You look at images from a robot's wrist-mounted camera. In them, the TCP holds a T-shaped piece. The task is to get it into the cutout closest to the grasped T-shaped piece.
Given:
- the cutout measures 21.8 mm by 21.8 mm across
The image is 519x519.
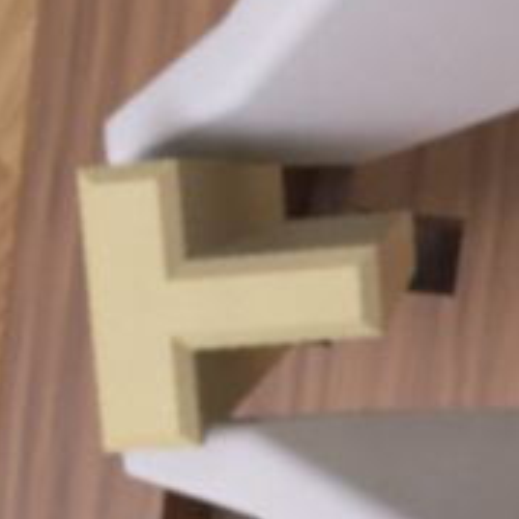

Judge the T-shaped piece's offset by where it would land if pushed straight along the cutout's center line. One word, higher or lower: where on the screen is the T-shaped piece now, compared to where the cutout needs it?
lower
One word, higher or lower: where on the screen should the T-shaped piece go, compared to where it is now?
higher
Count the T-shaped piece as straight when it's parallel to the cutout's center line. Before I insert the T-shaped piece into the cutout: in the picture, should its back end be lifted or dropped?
Lifted
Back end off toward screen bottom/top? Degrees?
Toward screen bottom, 7°
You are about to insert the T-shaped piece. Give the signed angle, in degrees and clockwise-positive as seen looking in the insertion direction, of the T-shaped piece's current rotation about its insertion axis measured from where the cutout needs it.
-10°
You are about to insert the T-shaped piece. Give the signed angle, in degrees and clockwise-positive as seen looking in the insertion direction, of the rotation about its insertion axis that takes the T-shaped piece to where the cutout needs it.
+10°
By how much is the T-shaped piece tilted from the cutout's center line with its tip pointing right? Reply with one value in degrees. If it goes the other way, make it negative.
-8
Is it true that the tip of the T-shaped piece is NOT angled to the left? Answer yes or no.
no
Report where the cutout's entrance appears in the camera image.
(358, 247)
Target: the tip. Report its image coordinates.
(317, 247)
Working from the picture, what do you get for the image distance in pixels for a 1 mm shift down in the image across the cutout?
9.4
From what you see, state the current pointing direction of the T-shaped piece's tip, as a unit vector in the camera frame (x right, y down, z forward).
[0.21, -0.17, 0.96]
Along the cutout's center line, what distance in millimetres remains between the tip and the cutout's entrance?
Unclear when looking along the axis: about 4 to 24 mm. A look from the side would settle it.
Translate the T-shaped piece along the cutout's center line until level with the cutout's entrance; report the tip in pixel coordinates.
(339, 253)
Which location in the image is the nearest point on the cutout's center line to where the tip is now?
(337, 241)
